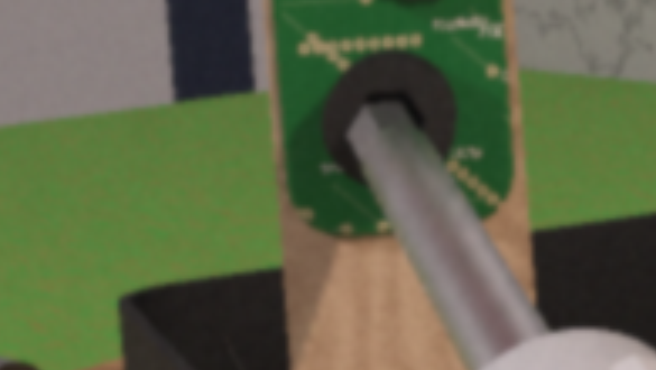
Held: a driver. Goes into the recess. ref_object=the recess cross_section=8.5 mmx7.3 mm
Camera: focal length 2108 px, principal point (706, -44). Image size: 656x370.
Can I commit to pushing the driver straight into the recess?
No. Swing the driver's tail end 13 degrees left and 12 degrees up in the image, pivoting on its leading end. Roll it 3 degrees counterclockwise, as seen from its tail end. Move the driver 0.8 mm right. Then guide it straight in.

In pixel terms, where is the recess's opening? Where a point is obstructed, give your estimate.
(389, 124)

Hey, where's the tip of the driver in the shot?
(381, 130)

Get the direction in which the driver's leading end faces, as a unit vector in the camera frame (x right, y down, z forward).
[-0.32, -0.24, 0.91]

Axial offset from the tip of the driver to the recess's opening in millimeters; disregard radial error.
Hard to tell when looking along the axis: about 0 to 19 mm. A side view would settle it.

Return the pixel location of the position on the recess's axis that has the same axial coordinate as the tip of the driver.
(388, 127)

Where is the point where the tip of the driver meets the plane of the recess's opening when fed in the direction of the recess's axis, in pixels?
(382, 127)

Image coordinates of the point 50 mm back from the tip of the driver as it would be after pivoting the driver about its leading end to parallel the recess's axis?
(357, 203)
